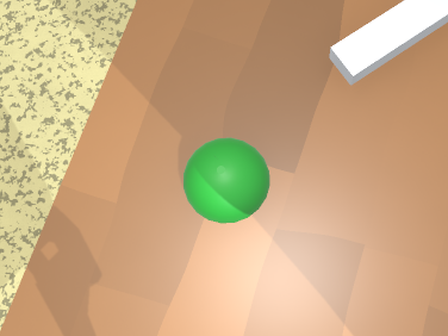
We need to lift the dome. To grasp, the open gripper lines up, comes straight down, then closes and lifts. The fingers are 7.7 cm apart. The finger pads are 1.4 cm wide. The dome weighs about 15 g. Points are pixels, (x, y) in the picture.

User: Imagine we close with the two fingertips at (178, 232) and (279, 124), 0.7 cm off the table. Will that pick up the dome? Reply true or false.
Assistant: true
